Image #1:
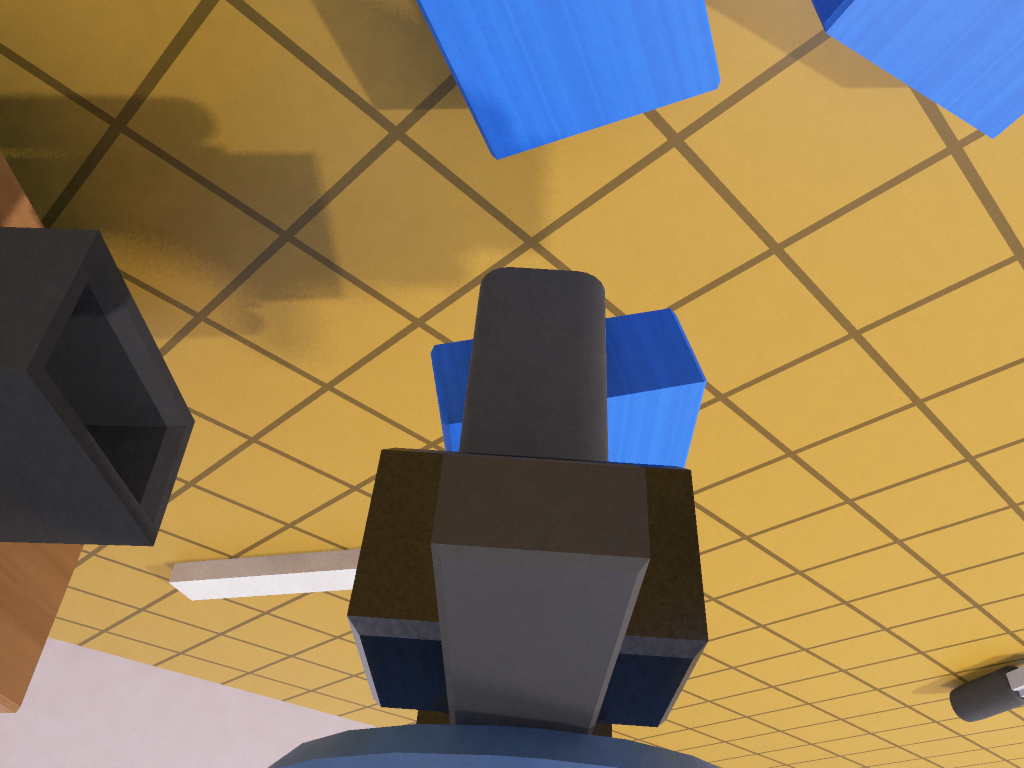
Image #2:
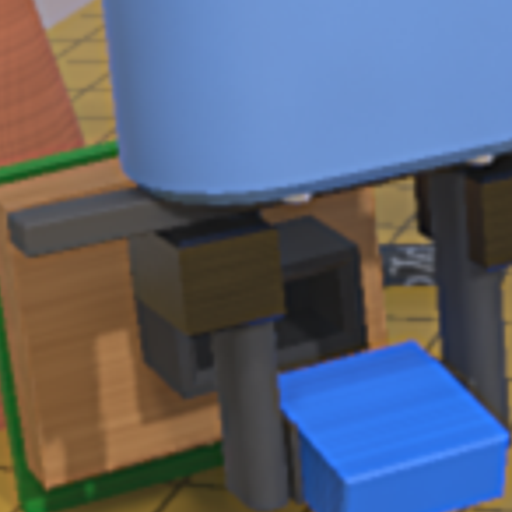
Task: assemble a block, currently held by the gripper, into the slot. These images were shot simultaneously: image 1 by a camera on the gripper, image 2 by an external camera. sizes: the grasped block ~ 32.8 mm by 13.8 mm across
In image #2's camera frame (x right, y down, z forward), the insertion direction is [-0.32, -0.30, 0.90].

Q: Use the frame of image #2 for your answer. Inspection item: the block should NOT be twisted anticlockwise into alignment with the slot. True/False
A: False
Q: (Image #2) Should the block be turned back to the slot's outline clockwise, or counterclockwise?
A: counterclockwise
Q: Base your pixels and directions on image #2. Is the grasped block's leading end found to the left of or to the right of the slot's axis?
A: Left
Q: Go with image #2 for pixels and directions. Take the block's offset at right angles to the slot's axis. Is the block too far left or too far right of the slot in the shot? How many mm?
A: Left, 7.0 mm
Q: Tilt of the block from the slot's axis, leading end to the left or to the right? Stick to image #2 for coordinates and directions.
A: Left
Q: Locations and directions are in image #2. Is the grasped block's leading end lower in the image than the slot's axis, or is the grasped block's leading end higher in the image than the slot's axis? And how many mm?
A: 2.3 mm higher
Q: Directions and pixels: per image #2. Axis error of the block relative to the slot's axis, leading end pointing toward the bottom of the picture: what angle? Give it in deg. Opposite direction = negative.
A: -12
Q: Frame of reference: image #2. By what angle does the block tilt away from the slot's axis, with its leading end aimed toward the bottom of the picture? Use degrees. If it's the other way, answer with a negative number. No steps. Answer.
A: -12
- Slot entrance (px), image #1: (128, 401)
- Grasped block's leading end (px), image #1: (446, 456)
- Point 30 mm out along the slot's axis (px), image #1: (341, 407)
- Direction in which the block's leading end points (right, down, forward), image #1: [-0.98, 0.16, -0.10]
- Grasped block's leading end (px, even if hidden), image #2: (333, 389)
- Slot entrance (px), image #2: (272, 322)
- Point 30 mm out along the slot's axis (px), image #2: (333, 370)
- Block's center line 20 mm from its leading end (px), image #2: (386, 445)
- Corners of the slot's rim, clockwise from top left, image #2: (193, 309), (342, 270), (348, 335), (201, 375)
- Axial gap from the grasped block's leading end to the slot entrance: 44.9 mm
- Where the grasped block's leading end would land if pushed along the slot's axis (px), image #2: (241, 315)
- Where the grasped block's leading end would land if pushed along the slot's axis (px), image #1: (137, 447)
